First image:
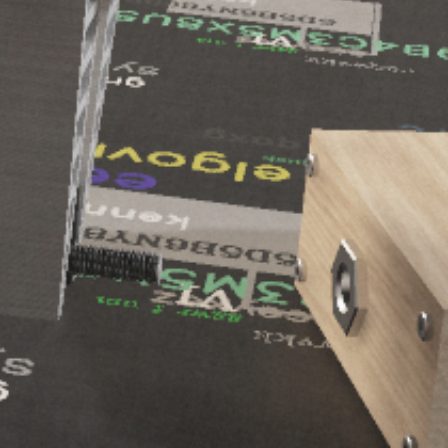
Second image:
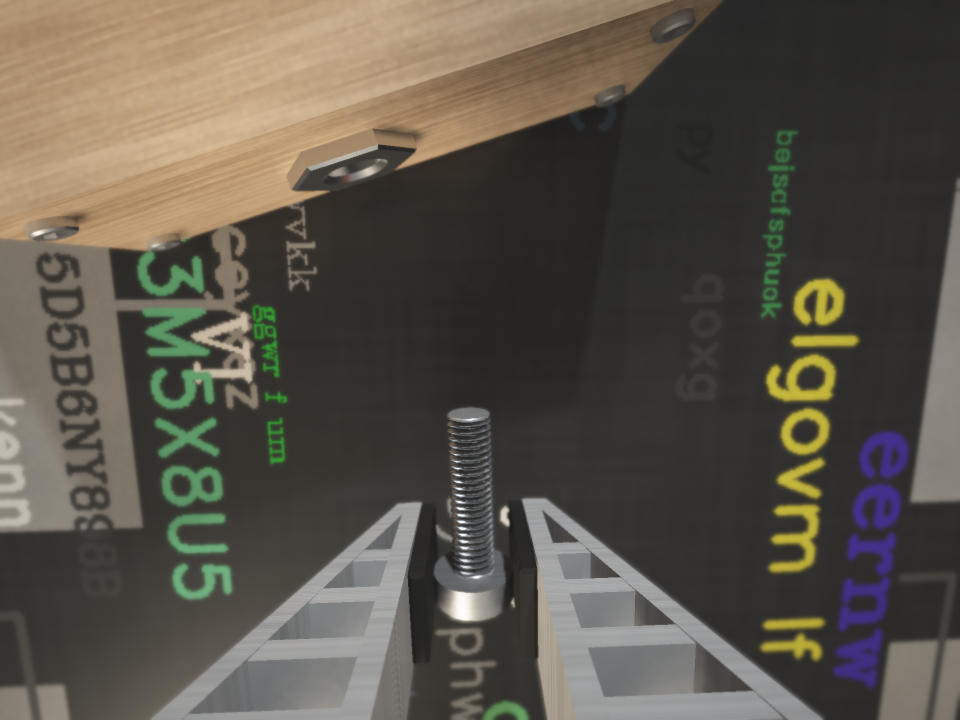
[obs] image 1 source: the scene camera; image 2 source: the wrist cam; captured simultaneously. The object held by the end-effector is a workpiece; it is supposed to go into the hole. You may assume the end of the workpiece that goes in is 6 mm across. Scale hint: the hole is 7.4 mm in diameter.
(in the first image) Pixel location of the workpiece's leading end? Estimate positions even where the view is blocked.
(160, 269)
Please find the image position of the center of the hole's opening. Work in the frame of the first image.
(343, 287)
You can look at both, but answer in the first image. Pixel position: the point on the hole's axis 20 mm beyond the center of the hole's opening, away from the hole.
(235, 286)
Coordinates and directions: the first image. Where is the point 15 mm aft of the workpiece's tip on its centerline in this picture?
(76, 259)
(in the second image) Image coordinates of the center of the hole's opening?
(355, 172)
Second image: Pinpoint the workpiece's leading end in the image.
(468, 413)
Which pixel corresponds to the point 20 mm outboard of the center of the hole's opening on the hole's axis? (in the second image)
(405, 315)
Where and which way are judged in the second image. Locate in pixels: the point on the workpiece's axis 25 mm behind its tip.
(474, 580)
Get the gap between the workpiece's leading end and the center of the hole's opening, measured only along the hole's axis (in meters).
0.0349 m
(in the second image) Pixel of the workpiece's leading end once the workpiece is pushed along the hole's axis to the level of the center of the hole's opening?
(380, 153)
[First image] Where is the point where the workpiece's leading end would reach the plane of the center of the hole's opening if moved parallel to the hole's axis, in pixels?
(352, 271)
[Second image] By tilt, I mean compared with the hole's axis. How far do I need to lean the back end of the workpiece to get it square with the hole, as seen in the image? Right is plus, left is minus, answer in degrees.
16°
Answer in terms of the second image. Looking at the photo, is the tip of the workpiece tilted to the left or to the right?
To the right.
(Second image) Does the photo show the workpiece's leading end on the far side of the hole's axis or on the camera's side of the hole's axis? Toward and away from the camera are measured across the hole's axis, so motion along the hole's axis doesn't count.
camera's side
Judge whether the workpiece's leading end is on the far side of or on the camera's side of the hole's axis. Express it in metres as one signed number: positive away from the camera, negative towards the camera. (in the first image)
-0.0058
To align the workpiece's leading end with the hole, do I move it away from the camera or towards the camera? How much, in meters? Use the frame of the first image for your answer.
away, 0.0058 m
